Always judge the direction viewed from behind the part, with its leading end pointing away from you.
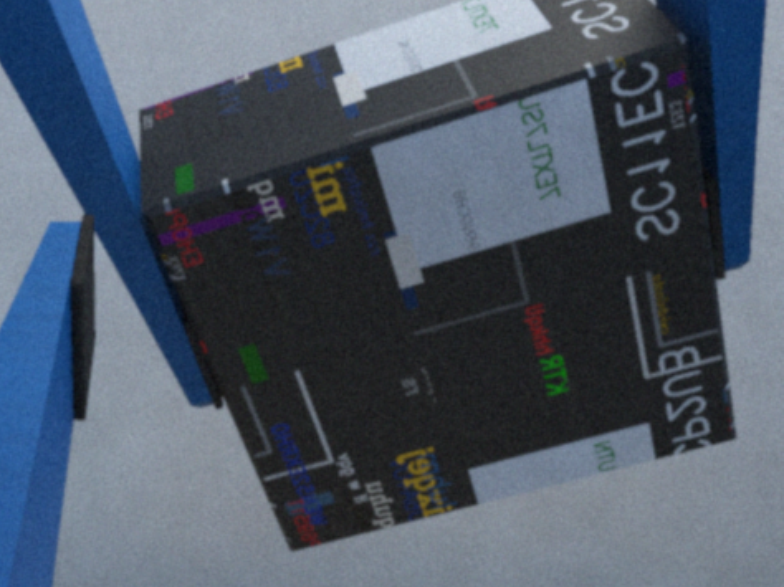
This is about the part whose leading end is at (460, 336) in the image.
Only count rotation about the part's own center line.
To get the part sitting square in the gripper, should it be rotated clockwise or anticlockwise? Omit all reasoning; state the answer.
anticlockwise
